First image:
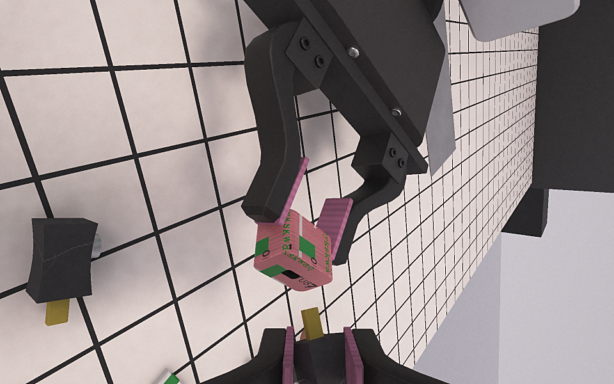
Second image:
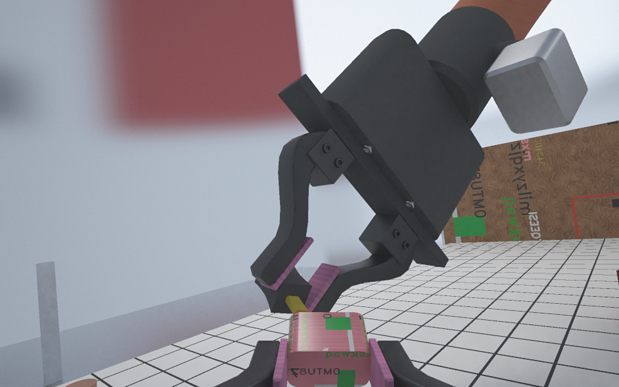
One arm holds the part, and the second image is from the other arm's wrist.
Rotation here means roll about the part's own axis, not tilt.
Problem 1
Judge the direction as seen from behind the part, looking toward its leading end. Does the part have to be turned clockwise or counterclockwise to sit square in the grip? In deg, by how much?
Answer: 30.3° counterclockwise
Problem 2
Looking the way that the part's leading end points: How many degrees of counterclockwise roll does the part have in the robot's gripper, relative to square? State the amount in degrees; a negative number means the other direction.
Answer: -30.3
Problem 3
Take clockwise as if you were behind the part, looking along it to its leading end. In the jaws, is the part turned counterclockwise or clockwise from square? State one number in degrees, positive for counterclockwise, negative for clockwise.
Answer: -30.3
